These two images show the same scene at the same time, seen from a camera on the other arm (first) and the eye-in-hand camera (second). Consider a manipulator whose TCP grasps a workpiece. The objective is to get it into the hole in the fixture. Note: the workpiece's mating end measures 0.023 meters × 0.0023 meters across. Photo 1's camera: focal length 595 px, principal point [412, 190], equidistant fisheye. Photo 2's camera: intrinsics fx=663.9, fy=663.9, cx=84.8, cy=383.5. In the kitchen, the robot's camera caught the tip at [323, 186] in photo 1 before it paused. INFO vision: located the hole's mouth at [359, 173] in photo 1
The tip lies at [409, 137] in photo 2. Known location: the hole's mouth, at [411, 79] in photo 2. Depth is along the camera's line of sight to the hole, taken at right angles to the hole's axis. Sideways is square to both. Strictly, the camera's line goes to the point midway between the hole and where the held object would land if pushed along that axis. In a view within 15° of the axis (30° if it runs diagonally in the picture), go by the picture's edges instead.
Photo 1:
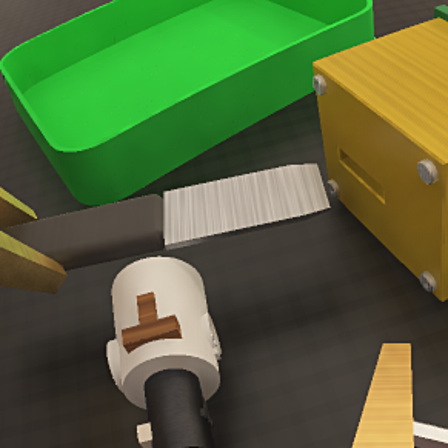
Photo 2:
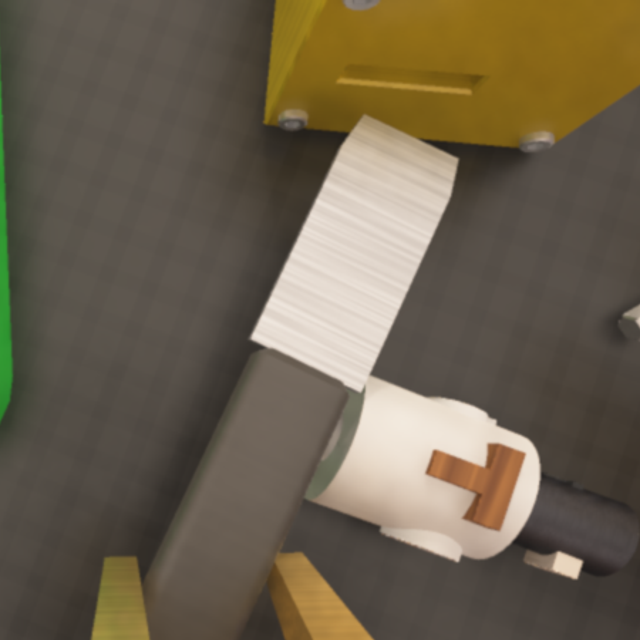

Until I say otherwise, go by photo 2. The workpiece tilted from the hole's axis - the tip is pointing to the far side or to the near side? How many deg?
8° to the far side
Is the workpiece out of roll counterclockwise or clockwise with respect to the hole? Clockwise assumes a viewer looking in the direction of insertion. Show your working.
Across its tip, its midline runs from [363, 115] to [456, 160]
Matched to the hole, that would run from [361, 117] to [458, 158]
So it's rolled about 3° clockwise
Answer: clockwise
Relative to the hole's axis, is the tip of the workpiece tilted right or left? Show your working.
Tip at [409, 137]
50 mm back along its center line: [304, 365]
If it were straight, that would be at [390, 390]
The difference has a component of 86.0 px left
At about 5.64 px/mm, that's 86.0 / 5.64 = 15.2 mm
Its tail end leans asin(15.2 / 50) = 18° that way, so its tip points right
Answer: right
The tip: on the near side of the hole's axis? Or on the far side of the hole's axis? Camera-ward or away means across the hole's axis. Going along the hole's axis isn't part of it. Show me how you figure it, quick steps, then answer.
Photo 2: tip at [409, 137], hole at [411, 79]
Photo 1: tip at [323, 186], hole at [359, 173]
Let g be the gap along the axis, d the offset away from photo 2's camera, and s the offset to the right in photo 2
s ≈ 0.6 mm
In photo 2 it looks 10.5 mm out along the axis: 0.87 g + 0.5 d = 10.5
In photo 1 it looks -1.5 mm across the axis (down is positive): 0.93 d + 0.37 s = -1.5
Solving: g = 13.1 mm, d = -1.9 mm
Answer: near side
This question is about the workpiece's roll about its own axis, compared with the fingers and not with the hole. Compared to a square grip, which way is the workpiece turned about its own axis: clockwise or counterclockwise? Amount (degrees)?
0°
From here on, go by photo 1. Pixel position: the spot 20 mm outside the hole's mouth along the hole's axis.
[305, 200]
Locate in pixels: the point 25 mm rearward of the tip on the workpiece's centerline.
[244, 202]
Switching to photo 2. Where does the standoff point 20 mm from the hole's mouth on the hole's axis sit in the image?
[403, 175]
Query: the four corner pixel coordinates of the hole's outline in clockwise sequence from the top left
[350, 66], [485, 77], [470, 92], [340, 81]
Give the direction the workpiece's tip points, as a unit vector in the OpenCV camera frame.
[0.44, -0.89, 0.08]
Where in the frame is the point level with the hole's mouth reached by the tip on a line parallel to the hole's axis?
[414, 74]
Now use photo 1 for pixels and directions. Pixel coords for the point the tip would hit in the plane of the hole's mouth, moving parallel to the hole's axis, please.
[359, 169]
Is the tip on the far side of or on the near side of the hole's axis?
near side
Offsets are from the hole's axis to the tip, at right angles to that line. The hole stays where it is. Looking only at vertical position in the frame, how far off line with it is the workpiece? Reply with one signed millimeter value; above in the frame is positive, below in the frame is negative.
+1.5 mm
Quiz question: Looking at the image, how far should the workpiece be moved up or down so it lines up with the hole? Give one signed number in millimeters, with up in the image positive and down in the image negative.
-1.5 mm
